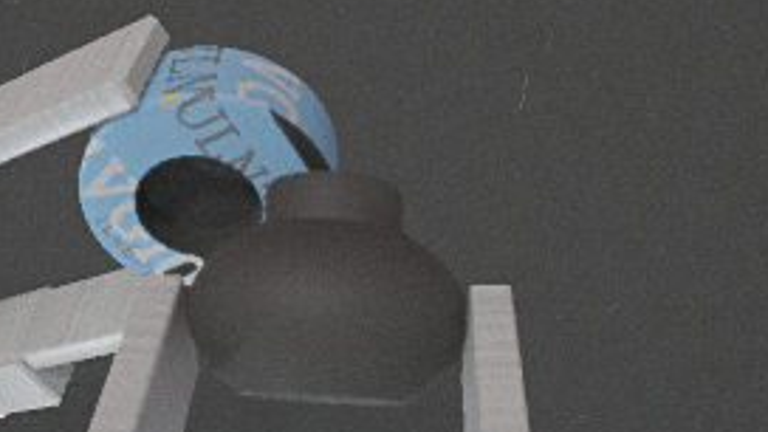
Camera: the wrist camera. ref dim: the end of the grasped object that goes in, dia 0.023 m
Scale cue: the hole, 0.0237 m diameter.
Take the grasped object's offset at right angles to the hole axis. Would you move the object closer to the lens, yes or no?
No
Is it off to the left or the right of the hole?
right
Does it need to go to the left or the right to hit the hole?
left
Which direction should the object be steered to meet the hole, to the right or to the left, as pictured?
It should be steered to the left.
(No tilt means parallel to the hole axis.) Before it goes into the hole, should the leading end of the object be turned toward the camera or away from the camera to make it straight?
away
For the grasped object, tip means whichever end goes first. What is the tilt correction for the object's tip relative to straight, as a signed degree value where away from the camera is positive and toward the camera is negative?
+36°
